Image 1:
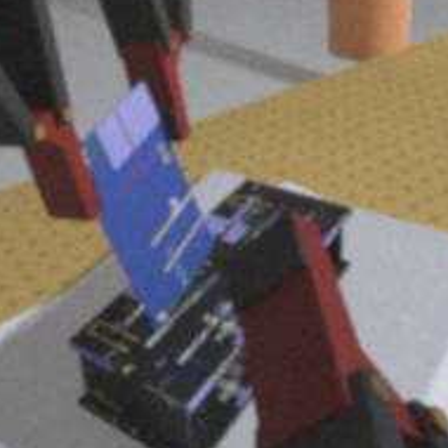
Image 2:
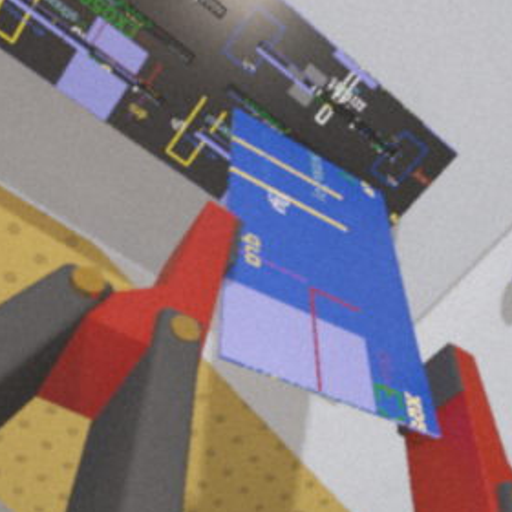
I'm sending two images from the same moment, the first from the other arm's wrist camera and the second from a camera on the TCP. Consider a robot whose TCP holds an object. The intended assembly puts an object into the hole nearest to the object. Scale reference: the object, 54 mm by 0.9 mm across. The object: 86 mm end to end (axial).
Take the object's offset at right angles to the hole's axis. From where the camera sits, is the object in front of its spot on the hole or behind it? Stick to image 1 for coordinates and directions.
in front
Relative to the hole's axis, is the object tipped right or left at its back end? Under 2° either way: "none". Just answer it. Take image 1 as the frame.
Left
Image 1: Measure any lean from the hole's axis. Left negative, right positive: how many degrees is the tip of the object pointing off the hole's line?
17°
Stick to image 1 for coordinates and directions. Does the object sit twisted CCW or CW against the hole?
It sits twisted 5° CCW.
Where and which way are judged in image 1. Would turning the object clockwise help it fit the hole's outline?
Yes.
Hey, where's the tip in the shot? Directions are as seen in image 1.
(187, 285)
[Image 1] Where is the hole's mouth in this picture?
(186, 308)
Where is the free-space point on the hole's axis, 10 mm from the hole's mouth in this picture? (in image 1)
(185, 290)
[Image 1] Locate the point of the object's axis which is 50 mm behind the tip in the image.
(142, 191)
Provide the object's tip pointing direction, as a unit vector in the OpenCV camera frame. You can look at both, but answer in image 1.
[0.41, 0.84, 0.35]
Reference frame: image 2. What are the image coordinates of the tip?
(312, 153)
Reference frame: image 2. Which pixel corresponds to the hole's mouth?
(299, 144)
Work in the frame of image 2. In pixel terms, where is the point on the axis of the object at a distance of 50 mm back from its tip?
(325, 271)
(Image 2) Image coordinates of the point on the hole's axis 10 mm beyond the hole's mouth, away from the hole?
(302, 152)
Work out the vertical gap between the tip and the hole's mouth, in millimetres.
14 mm
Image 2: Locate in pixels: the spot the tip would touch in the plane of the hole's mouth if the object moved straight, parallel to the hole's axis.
(308, 141)
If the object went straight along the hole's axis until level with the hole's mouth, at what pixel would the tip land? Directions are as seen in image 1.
(189, 312)
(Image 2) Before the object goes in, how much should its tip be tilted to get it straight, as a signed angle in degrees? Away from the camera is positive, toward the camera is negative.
+16°
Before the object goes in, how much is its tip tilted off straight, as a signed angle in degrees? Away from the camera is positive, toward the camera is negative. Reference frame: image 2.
-16°
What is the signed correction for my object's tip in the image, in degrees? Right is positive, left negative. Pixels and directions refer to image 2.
-6°
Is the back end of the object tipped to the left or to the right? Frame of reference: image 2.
left
